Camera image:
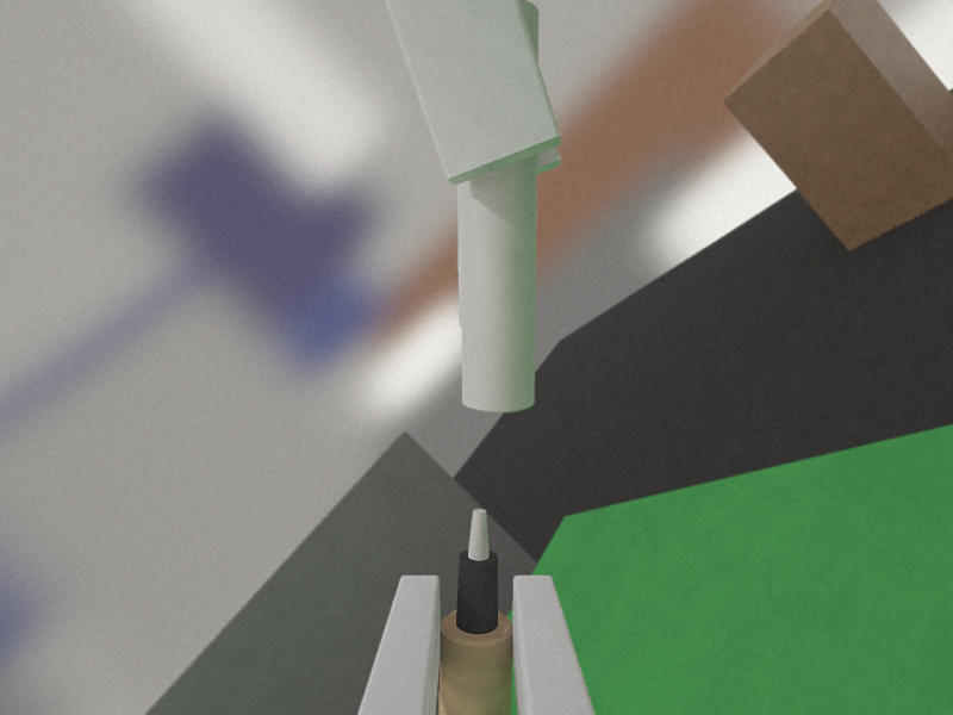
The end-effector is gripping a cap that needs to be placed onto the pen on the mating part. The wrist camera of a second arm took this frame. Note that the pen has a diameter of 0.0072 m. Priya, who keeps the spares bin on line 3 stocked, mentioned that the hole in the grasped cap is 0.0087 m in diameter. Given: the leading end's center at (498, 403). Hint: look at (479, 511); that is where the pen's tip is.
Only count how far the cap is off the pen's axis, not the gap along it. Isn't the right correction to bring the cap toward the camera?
No
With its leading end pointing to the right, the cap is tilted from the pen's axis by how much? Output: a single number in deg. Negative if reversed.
1
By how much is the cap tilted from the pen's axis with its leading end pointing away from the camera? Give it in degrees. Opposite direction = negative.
7
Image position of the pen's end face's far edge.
(479, 509)
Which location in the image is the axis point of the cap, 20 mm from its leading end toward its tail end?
(498, 272)
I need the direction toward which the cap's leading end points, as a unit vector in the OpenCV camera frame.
[0.01, 0.98, 0.18]
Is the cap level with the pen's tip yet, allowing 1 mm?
no
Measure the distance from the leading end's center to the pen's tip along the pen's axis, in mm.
19.2 mm
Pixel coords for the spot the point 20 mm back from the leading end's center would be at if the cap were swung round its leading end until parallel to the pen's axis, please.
(501, 272)
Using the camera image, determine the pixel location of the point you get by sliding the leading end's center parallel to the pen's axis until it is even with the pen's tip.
(495, 525)
